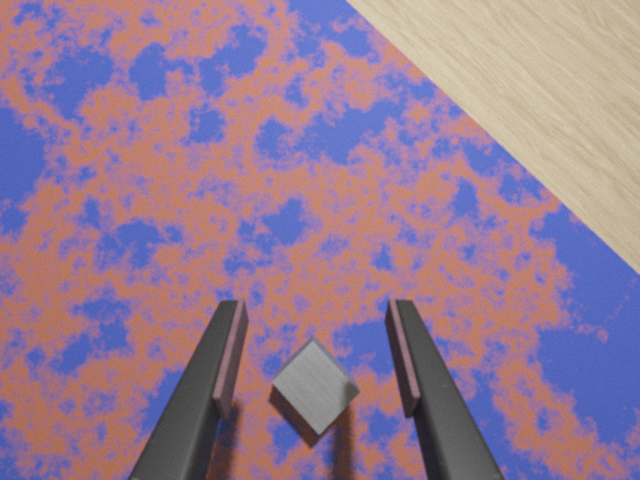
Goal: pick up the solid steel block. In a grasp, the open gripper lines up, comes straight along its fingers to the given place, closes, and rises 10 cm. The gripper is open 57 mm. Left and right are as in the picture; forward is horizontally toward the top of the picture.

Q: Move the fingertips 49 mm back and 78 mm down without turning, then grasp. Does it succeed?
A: Yes.

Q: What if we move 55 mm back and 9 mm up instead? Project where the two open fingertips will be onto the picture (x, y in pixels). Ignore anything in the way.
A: (236, 468) and (396, 467)

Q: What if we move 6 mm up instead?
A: (243, 310) and (389, 310)

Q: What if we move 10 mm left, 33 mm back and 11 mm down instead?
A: (225, 385) and (358, 385)

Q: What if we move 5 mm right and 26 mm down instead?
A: (268, 306) and (384, 305)

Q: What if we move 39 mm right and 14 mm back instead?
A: (343, 345) and (483, 344)

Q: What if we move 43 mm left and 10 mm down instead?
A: (154, 308) and (284, 307)

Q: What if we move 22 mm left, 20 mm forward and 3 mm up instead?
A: (192, 261) and (332, 261)

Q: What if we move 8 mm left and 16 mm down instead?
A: (236, 307) and (361, 307)
